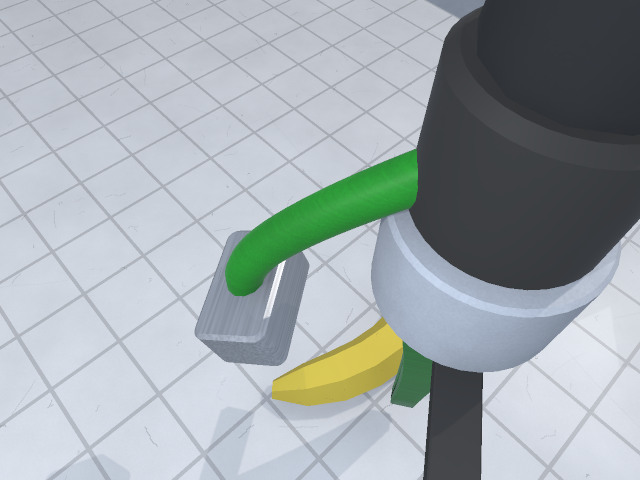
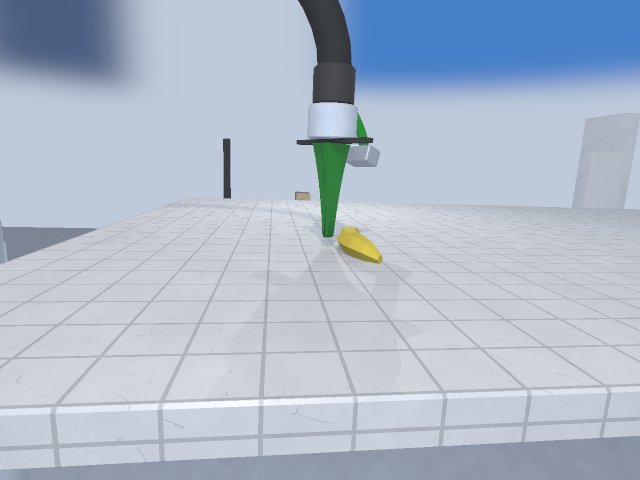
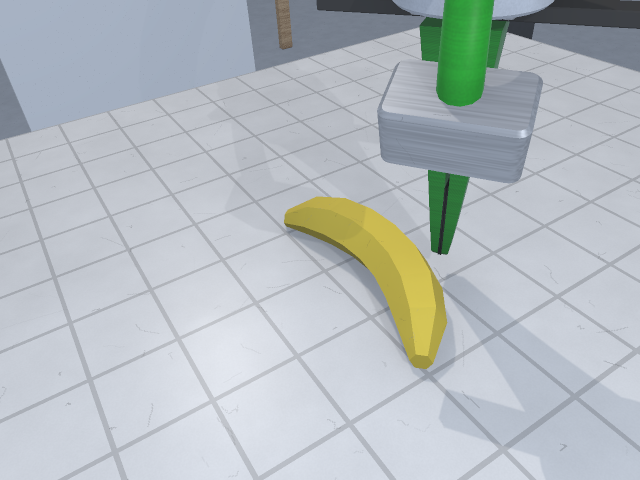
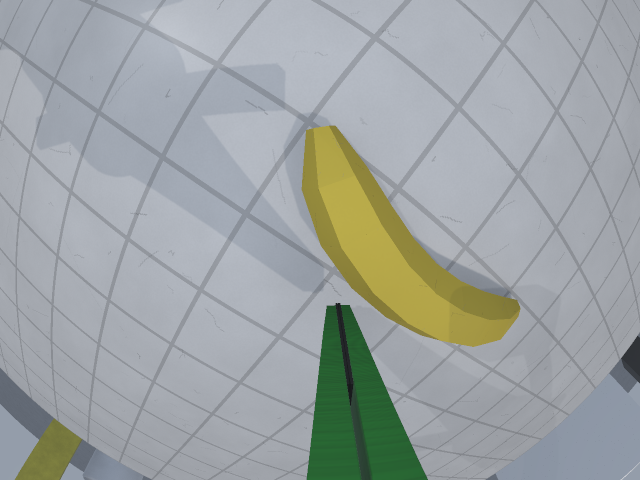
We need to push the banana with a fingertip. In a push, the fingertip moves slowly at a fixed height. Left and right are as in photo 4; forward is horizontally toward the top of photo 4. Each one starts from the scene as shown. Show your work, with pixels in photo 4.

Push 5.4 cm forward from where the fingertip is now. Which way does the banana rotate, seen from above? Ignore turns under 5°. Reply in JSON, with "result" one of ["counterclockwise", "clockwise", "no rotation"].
Center of mass: [420, 279]
Path: [337, 315] to [341, 181]
Looking along the push, its line passes 3.4 cm left of the center of mass.
Pushing on the left turns it clockwise.
Answer: {"result": "clockwise"}

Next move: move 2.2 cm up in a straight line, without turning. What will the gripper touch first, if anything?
Path of the gripper's tip: [337, 315] to [342, 350]
Height above the table: 1.4 cm to 3.6 cm
Nothing is in the way.
Answer: Nothing

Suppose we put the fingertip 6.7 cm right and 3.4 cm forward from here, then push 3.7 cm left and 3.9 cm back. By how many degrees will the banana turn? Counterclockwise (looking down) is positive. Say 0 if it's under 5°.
Center of mass: [420, 279]
Path: [497, 235] to [406, 322]
Looking along the push, its line passes 1.0 cm left of the center of mass.
Pushing on the left turns it clockwise.
Answer: -31

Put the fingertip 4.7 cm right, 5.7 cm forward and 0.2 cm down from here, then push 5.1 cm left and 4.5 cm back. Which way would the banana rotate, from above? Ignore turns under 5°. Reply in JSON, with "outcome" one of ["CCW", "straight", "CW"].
Center of mass: [420, 279]
Path: [461, 177] to [328, 288]
Looking along the push, its line passes 2.3 cm right of the center of mass.
Pushing on the right turns it counterclockwise.
Answer: {"outcome": "CCW"}
